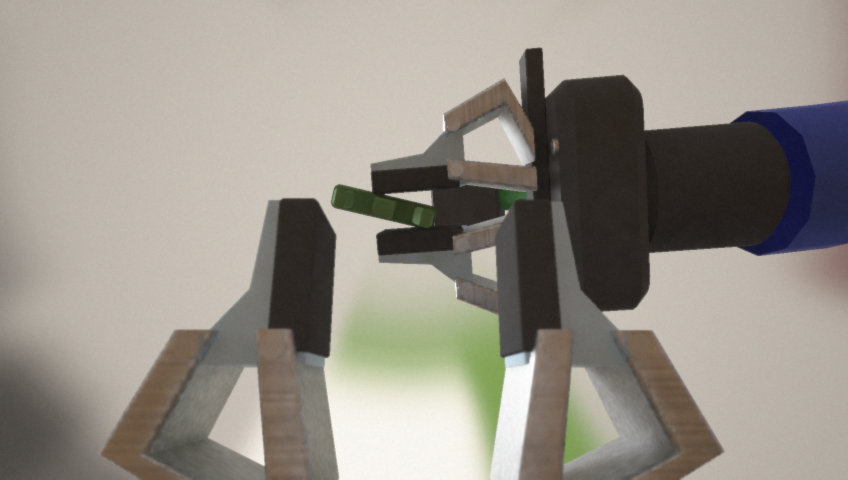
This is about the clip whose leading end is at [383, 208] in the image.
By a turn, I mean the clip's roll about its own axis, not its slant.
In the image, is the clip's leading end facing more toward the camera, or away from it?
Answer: Toward
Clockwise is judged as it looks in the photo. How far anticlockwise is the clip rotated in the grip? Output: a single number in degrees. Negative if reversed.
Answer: -18
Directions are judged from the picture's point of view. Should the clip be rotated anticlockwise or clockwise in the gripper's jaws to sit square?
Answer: Anticlockwise
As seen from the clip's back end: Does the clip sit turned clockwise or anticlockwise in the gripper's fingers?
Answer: Anticlockwise
